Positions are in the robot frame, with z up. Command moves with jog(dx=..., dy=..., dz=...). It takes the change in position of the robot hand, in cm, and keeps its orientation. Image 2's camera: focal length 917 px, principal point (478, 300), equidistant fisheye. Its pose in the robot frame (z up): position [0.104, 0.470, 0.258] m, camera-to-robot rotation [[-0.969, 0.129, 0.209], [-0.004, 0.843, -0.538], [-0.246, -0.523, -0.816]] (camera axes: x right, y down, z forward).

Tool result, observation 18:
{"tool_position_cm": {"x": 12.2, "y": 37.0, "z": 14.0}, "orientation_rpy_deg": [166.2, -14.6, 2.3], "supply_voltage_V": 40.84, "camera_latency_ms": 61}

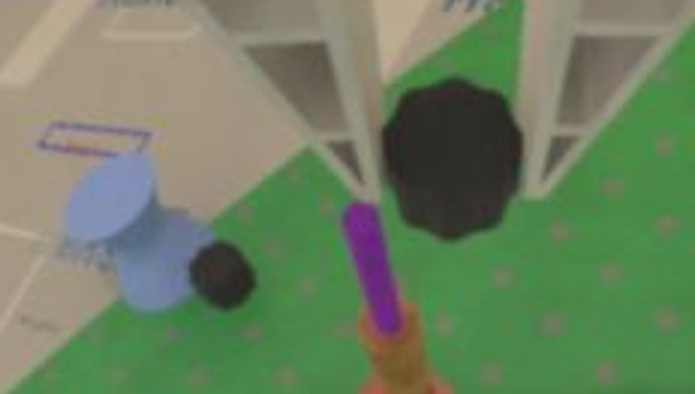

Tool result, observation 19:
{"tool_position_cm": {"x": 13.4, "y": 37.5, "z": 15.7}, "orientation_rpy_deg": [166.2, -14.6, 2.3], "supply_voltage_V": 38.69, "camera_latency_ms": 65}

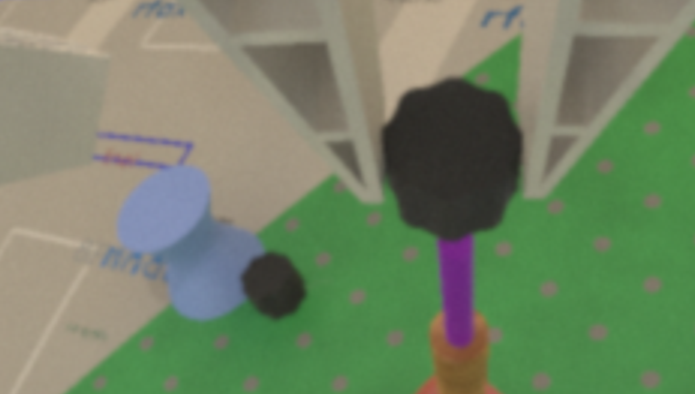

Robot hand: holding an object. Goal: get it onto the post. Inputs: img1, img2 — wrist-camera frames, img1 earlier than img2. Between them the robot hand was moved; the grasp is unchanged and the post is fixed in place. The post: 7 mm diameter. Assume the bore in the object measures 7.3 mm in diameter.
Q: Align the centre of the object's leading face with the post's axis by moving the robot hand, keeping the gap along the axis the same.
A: jog(dx=0.0, dy=0.0, dz=0.0)
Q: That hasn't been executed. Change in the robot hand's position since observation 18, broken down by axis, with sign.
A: {"x": 1.2, "y": 0.5, "z": 1.7}
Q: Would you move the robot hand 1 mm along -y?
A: jog(dx=0.0, dy=-0.1, dz=0.0)
